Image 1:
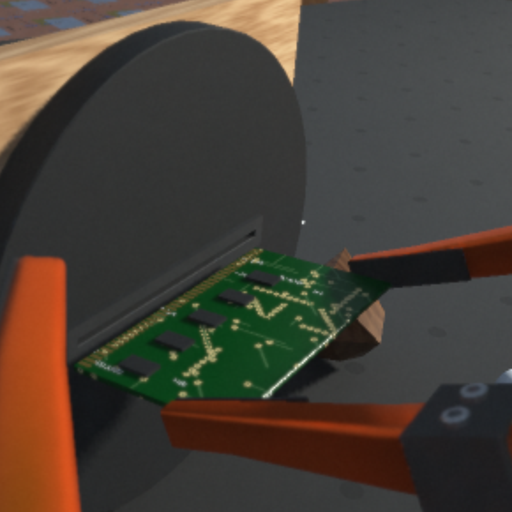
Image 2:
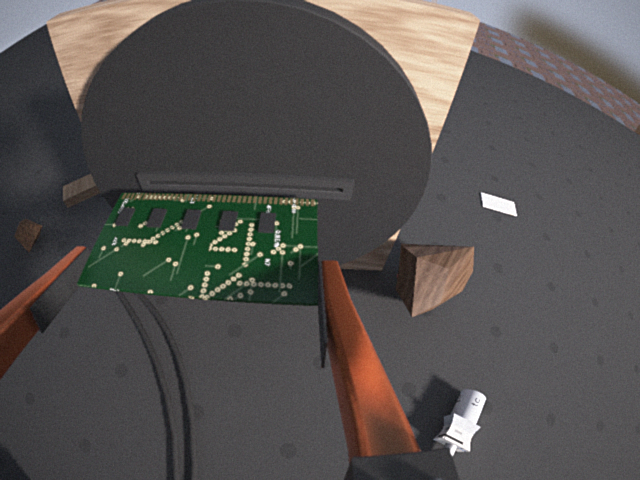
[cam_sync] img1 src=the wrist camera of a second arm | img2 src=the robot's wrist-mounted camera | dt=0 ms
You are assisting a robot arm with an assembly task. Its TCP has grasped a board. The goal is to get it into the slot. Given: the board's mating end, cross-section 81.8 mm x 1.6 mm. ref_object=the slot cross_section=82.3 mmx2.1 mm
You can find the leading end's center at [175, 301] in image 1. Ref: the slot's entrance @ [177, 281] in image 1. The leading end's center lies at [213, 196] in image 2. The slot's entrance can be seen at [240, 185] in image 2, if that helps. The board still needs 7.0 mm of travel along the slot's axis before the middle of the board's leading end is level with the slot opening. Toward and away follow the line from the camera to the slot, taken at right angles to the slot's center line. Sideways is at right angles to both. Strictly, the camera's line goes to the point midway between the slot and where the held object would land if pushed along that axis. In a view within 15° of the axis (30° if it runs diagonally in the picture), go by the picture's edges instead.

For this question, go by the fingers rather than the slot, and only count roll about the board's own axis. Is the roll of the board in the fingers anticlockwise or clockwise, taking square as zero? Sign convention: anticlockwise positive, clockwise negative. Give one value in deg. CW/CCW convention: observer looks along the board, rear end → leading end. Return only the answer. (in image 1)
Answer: 0

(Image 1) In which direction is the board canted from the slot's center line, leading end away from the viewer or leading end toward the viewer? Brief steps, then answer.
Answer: If it were straight, the board would be seen about 59° from end-on
It's seen about 56° from end-on
Its rear end leans 59 - 56 = 3° toward the viewer, so its leading end points away from the viewer
So: Away

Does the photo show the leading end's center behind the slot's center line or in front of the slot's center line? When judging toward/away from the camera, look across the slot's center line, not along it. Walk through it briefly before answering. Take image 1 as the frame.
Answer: Image 1: leading end at [175, 301], slot at [177, 281]
Image 2: leading end at [213, 196], slot at [240, 185]
Let g be the gap along the axis, d the offset away from image 1's camera, and s the offset downward in image 1
s ≈ 5.3 mm
In image 1 it looks 1.7 mm out along the axis: 0.86 g + 0.52 d - 0.01 s = 1.7
In image 2 it looks -9.7 mm across the axis (right is positive): 0.92 d - 0.38 s = -9.7
Solving: g = 7.1 mm, d = -8.4 mm
So: In front

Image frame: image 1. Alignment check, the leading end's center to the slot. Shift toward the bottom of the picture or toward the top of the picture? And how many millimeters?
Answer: 5.3 mm up

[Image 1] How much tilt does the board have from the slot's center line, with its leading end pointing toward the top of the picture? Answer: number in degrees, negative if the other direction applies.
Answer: -5

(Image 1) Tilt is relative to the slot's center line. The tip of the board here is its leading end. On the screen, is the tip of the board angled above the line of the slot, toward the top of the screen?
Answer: No

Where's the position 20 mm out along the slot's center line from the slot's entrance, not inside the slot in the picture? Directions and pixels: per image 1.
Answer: [233, 305]

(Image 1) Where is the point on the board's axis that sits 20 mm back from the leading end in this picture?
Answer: [234, 320]

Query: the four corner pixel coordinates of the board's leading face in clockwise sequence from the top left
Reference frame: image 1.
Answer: [78, 361], [251, 249], [251, 254], [78, 367]

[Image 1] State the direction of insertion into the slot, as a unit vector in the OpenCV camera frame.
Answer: [-0.81, -0.30, 0.51]

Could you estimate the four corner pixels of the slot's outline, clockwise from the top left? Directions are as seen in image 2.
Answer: [150, 181], [338, 188], [338, 192], [151, 184]

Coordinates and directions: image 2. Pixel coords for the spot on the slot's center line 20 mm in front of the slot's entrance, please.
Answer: [231, 224]

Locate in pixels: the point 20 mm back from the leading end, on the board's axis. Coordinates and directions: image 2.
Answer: [201, 233]

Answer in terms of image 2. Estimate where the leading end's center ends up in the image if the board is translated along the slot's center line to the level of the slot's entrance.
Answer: [216, 183]

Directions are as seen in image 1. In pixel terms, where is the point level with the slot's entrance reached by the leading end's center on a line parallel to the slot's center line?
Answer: [155, 292]
